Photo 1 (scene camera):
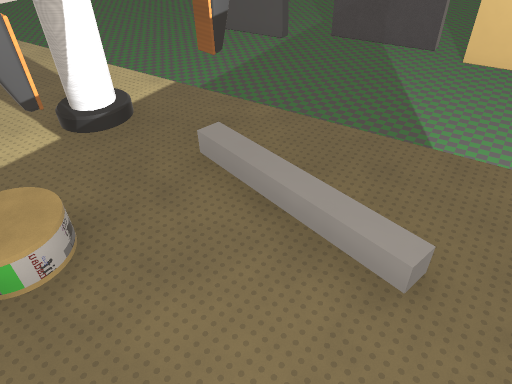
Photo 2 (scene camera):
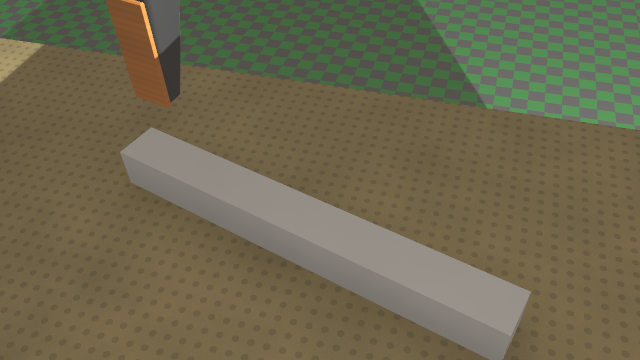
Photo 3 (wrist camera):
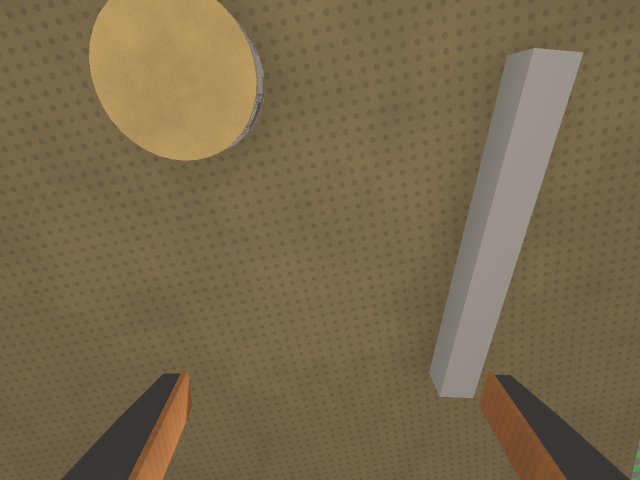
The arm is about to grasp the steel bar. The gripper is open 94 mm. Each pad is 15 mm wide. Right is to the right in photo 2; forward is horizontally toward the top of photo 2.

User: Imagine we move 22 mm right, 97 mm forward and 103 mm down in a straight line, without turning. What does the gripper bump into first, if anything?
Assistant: Nothing
